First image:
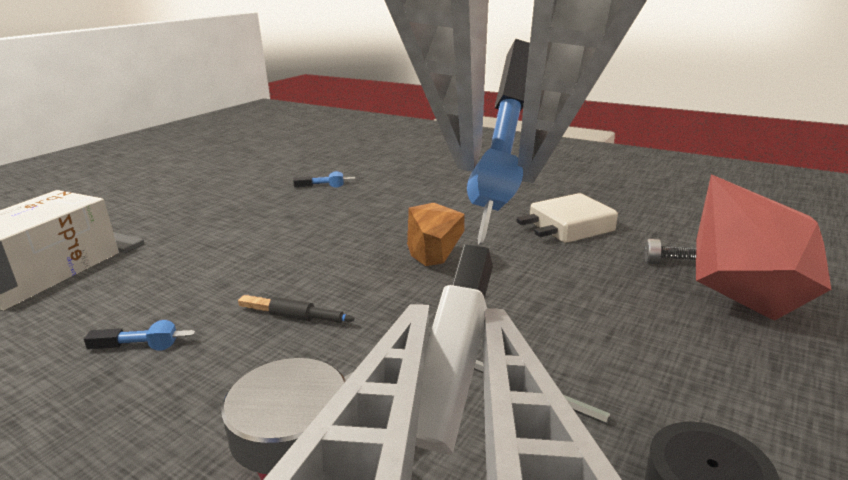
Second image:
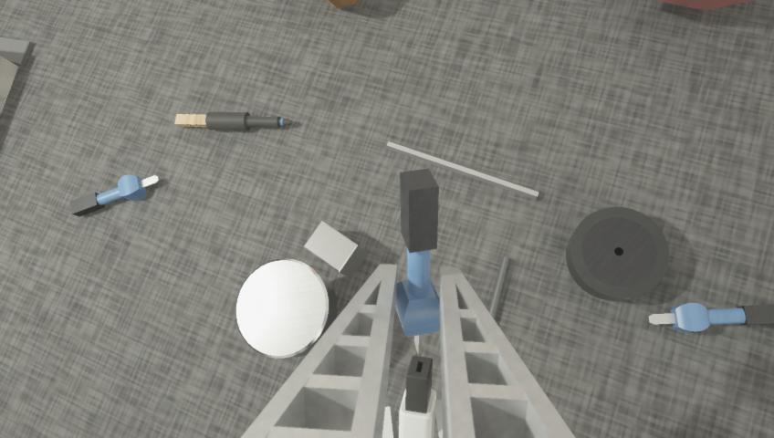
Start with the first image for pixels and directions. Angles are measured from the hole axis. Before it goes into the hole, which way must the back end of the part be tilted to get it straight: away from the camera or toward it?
The back end must be tilted 13° away from the camera.

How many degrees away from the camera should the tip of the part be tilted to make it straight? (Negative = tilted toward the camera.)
-13°

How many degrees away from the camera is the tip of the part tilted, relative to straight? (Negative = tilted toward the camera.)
13°

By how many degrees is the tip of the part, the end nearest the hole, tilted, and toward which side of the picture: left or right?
3° to the right

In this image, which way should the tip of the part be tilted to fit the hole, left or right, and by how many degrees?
Left, 3 degrees

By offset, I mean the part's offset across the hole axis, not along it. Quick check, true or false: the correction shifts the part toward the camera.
True

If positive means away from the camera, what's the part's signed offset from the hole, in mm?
+1.6 mm

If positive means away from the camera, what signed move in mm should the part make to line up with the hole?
-1.6 mm
